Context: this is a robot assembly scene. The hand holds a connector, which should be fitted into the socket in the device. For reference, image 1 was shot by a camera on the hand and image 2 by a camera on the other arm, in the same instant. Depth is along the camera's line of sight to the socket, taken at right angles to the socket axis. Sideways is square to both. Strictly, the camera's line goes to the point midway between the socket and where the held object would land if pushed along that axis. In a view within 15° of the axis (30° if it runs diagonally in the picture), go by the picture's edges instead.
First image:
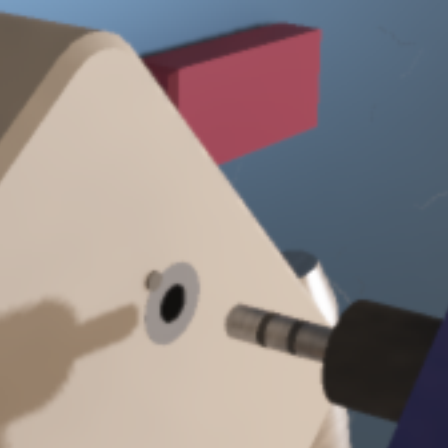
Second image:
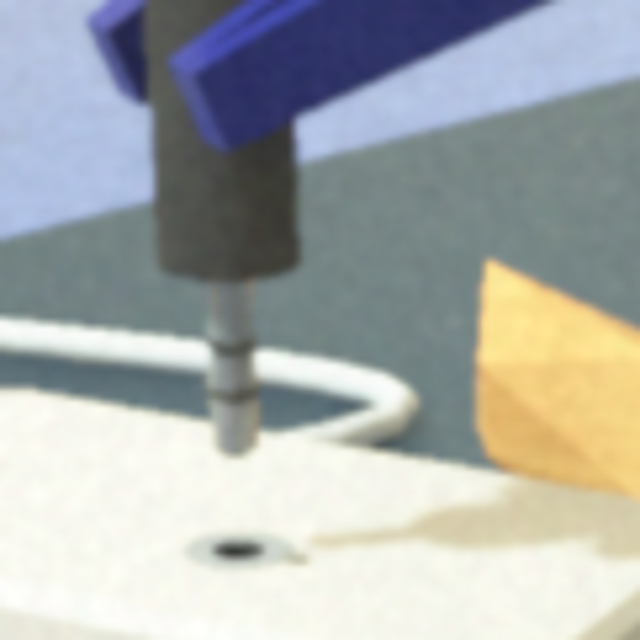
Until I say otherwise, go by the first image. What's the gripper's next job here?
It's lined up and straight, so slide it straight in.
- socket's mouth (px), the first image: (172, 303)
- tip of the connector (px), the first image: (232, 319)
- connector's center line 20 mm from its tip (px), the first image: (405, 366)
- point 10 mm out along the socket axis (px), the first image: (253, 325)
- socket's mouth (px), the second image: (238, 550)
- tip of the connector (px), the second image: (235, 453)
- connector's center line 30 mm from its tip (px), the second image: (220, 30)
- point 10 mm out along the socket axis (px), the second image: (233, 419)
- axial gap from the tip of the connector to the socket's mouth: 7.5 mm
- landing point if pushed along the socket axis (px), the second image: (239, 550)
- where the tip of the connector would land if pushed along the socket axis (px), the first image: (172, 303)
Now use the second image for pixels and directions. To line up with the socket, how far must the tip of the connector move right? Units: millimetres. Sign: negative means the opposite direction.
-0.1
